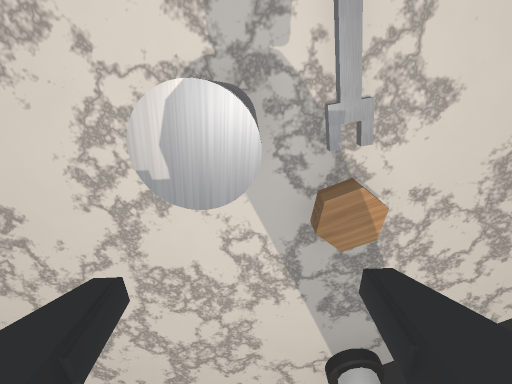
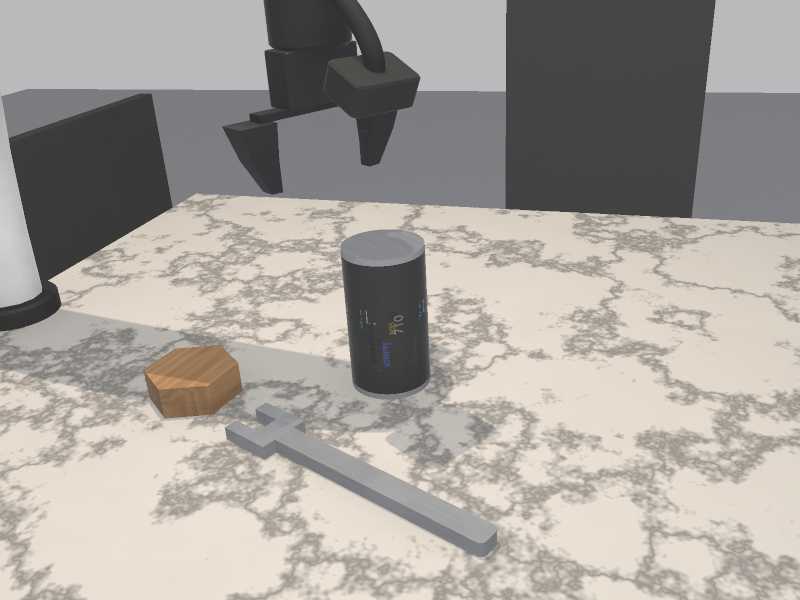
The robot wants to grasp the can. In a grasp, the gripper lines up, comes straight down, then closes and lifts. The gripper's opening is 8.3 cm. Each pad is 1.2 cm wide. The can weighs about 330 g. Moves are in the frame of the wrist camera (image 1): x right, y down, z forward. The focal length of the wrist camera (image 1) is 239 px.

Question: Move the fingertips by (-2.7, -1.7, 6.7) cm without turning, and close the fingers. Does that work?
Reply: No.

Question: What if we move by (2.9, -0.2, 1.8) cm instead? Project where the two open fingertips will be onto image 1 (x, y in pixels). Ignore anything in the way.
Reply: (216, 267) and (408, 261)

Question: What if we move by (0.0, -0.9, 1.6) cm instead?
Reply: (147, 252) and (344, 245)

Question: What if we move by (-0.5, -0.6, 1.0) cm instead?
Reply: (126, 263) and (335, 256)
